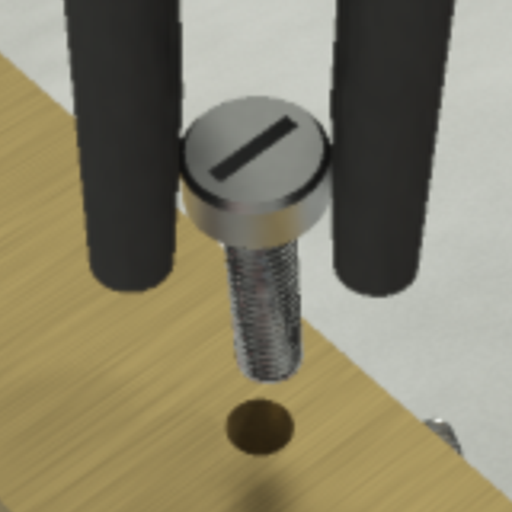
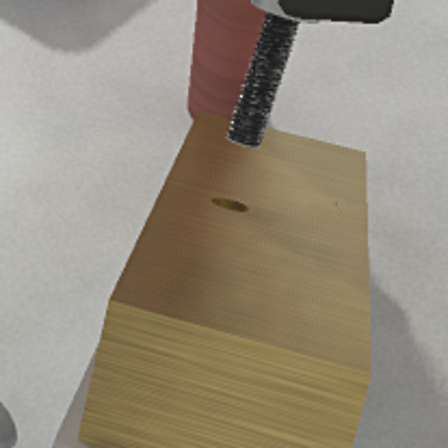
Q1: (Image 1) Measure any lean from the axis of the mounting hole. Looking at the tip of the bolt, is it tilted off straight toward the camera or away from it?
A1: Away
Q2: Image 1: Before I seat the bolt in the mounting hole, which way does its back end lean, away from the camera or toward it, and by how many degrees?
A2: Toward the camera, by 3 degrees.
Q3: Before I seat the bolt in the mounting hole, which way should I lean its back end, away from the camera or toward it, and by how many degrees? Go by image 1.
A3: Away from the camera, by 3 degrees.
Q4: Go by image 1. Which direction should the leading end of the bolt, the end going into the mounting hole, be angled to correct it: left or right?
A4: left
